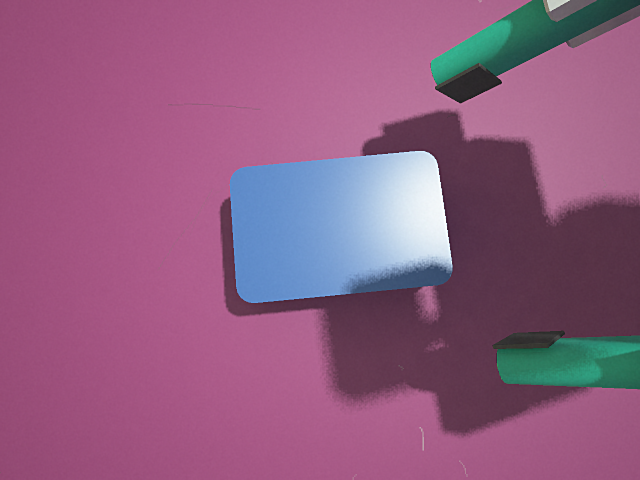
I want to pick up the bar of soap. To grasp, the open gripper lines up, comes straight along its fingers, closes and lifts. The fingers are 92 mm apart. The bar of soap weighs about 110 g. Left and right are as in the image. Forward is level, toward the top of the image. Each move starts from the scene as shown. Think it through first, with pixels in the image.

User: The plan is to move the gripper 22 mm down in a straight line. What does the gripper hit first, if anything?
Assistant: Path of the gripper's tip: [474, 212] to [453, 223]
Height above the table: 46 mm to 23 mm
Nothing is in the way.
Answer: Nothing

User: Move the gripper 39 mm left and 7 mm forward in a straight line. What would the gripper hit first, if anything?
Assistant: Path of the gripper's tip: [474, 212] to [368, 193]
Height above the table: 46 mm to 45 mm
Nothing is in the way.
Answer: Nothing

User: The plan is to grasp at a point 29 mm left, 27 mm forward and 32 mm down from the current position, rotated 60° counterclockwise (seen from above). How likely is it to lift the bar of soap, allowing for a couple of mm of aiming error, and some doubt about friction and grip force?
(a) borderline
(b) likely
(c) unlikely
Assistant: Open fingertips: [287, 136] and [475, 202]
Their height above the table: 14 mm
Way in: clear.
The fingers overlap it by 16 mm from their tips.
They meet a corner or a slope.
That's too steep for friction to hold.
Answer: c

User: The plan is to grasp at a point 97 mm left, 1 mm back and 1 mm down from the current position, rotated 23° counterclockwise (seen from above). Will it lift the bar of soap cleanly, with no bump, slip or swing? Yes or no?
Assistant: Open fingertips: [151, 116] and [277, 321]
Their height above the table: 45 mm
Way in: clear.
Between the pads: nothing. They close 16 mm to the side of it.
Answer: No

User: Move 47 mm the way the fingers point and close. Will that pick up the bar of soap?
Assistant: Open fingertips: [355, 144] and [392, 342]
Their height above the table: 12 mm
Way in: clear.
The fingers overlap it by 30 mm from their tips.
Width at the pads: 60 mm
Once gripped, the pads press on it about 5° from head-on.
Weight: about 110 g
Center of mass: [337, 230]
The pads can hold that.
Answer: Yes.

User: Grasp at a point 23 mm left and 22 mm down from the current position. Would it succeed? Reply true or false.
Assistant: Open fingertips: [379, 122] and [420, 331]
Their height above the table: 24 mm
Way in: clear.
The fingers overlap it by 14 mm from their tips.
Width at the pads: 58 mm
Once gripped, the pads press on it head-on.
Weight: about 110 g
Center of mass: [337, 230]
The pads can hold that.
Answer: true

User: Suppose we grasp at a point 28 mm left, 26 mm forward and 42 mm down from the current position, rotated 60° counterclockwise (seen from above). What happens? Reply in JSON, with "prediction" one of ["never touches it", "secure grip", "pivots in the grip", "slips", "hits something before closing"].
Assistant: Open fingertips: [292, 147] and [470, 210]
Their height above the table: 4 mm
Way in: a finger hits the table at [475, 193].
Answer: {"prediction": "hits something before closing"}
